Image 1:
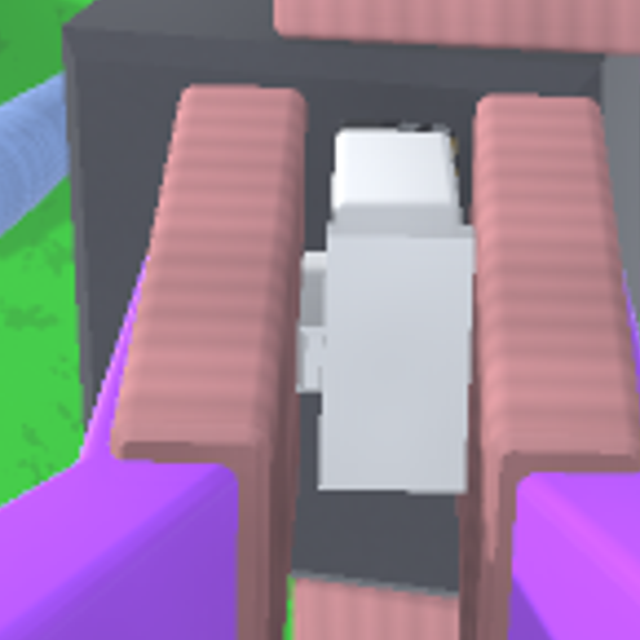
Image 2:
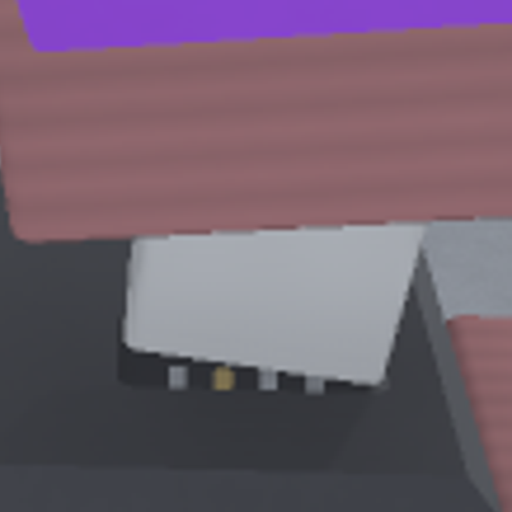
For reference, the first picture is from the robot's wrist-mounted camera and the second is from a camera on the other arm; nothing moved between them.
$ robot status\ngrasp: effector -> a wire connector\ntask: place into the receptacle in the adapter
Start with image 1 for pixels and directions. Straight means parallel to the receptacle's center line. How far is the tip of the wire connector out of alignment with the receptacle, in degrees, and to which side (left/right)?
17 degrees, left
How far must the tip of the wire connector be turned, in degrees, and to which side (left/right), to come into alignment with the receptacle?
17 degrees, right
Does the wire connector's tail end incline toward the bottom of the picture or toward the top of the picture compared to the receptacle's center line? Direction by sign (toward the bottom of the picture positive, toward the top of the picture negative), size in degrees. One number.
-6
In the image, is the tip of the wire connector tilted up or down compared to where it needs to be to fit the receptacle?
down
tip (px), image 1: (390, 224)
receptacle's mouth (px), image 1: (399, 215)
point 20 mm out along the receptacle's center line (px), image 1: (289, 378)
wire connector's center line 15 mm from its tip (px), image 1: (394, 316)
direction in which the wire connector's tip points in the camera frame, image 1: [-0.05, -0.12, 0.99]
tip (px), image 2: (253, 319)
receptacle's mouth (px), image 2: (249, 352)
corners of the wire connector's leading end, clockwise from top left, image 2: (130, 250), (377, 286), (382, 391), (122, 352)
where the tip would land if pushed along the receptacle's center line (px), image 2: (251, 351)
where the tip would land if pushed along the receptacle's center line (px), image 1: (397, 213)
